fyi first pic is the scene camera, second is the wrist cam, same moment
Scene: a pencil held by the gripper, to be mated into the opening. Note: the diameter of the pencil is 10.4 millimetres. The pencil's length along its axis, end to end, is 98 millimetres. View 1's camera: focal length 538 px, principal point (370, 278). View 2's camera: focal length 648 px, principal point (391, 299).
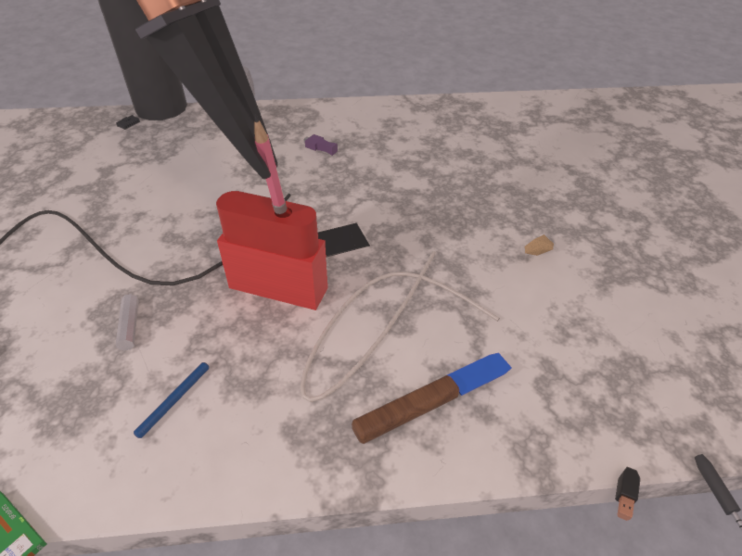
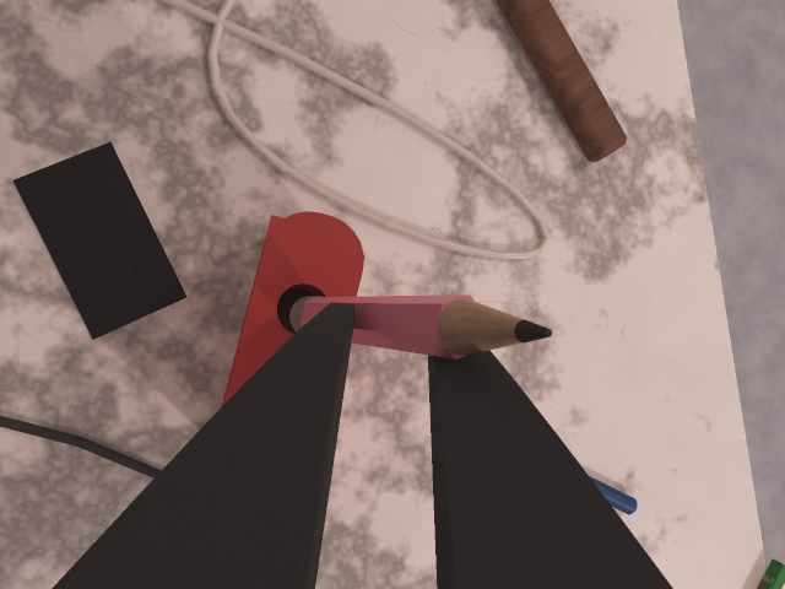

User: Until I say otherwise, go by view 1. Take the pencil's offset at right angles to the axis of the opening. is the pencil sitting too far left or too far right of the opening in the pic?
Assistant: too far left
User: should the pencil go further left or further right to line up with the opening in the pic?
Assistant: further right
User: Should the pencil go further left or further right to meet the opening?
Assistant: right
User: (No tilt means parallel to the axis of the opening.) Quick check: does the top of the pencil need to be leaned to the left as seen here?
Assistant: No.
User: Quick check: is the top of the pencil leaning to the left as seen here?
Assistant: Yes.
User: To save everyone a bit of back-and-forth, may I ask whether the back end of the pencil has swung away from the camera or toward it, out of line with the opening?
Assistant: Toward
